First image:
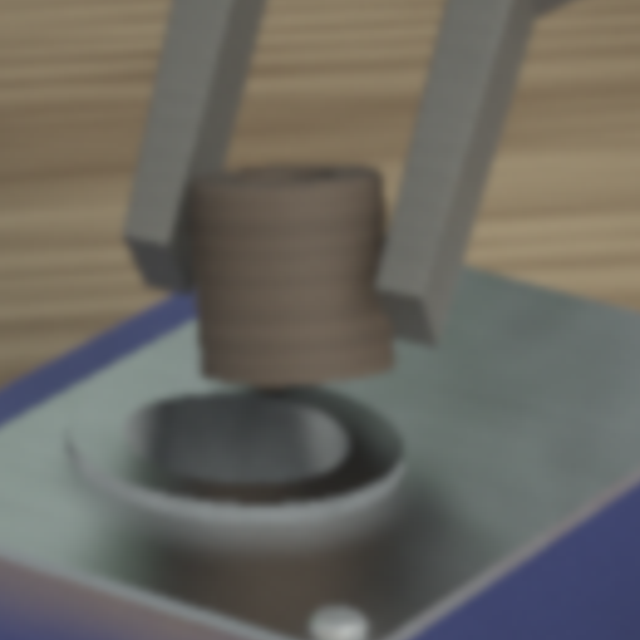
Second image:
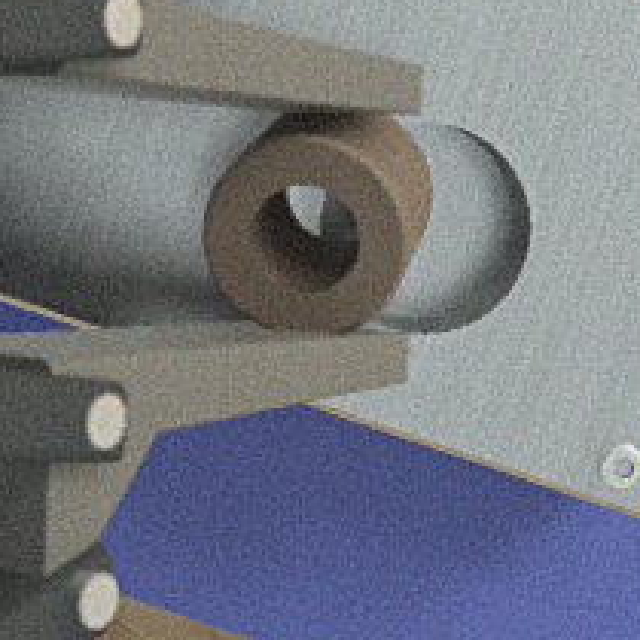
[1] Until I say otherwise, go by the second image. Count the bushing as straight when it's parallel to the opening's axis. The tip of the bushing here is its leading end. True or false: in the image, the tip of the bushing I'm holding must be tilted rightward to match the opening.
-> False
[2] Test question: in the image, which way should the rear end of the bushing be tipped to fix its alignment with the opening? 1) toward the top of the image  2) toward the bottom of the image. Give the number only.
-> 1
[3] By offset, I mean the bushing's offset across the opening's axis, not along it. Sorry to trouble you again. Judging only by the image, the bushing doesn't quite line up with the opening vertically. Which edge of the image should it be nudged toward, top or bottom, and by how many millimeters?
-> Bottom, 5 mm
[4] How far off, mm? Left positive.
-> 11 mm
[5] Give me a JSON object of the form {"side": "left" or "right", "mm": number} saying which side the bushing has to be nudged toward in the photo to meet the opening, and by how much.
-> {"side": "right", "mm": 11}
